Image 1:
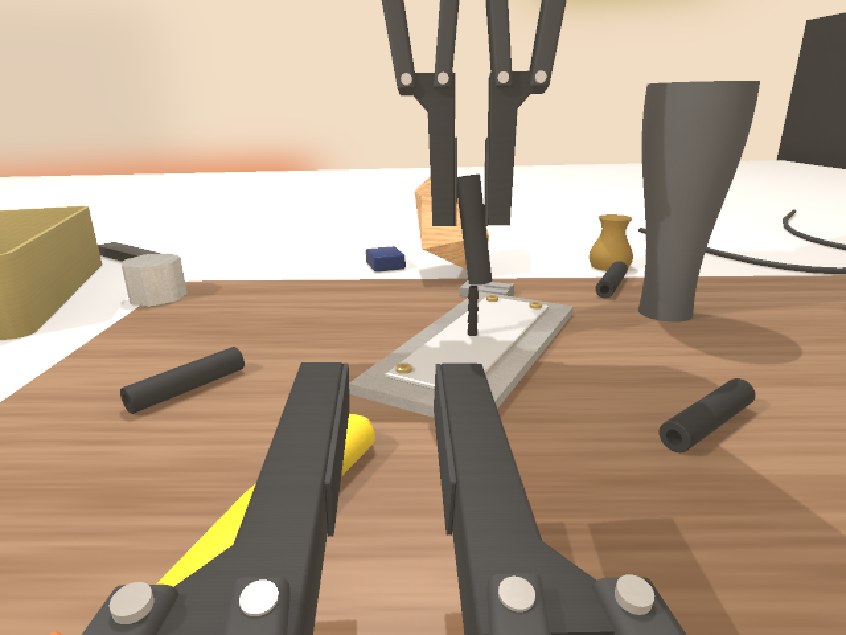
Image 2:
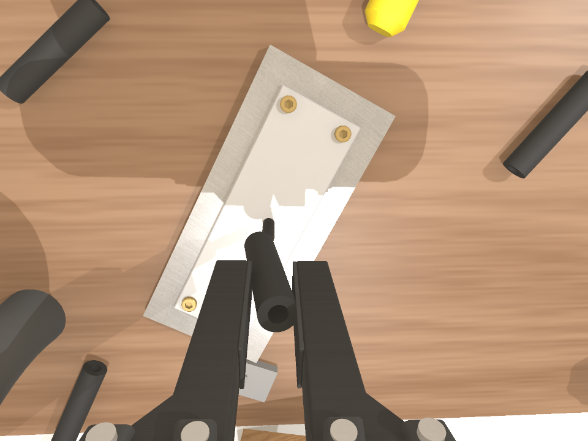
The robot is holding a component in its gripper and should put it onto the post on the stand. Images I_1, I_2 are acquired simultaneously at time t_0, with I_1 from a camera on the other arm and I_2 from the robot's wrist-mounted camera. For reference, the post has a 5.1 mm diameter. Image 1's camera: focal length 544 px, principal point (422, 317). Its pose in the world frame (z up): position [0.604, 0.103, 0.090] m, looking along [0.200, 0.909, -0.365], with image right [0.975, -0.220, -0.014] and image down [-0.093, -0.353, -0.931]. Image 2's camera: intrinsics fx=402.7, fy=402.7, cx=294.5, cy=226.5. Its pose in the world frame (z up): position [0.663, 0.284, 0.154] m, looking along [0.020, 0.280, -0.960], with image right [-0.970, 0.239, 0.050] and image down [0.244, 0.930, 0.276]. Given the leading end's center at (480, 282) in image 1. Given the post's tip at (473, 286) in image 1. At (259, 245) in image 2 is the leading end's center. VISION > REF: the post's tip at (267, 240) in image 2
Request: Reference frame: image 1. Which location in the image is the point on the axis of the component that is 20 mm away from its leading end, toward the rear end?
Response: (475, 239)

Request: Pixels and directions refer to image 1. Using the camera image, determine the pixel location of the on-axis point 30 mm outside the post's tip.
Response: (474, 221)

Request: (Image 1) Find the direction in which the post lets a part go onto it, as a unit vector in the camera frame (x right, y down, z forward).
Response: [0.01, 0.93, 0.37]

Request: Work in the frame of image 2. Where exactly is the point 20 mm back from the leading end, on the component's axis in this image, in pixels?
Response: (265, 268)

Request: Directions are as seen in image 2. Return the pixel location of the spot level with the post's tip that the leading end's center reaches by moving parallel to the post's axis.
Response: (259, 243)

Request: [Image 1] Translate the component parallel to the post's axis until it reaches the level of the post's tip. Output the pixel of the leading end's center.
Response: (480, 286)

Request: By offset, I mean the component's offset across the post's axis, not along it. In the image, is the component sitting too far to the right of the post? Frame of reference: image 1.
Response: Yes

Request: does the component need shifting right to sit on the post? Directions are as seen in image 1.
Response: no

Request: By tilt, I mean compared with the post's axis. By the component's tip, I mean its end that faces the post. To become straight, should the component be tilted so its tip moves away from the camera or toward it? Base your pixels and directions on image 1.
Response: It should be tilted so its tip moves away from the camera.

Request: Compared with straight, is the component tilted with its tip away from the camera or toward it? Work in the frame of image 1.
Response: It's tilted with its tip toward the camera.

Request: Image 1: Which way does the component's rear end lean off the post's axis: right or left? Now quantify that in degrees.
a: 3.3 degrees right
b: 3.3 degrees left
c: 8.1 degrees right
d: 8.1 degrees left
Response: d

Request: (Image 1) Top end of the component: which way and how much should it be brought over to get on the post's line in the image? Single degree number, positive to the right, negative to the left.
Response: 8.1°

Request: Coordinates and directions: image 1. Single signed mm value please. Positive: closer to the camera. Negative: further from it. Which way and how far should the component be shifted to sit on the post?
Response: 1.3

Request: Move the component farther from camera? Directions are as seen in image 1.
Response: No

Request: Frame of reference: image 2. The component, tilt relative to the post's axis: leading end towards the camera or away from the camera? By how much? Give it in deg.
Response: 2.9 degrees towards

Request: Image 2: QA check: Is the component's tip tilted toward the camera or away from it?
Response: The tip is tilted 2.9° toward the camera.
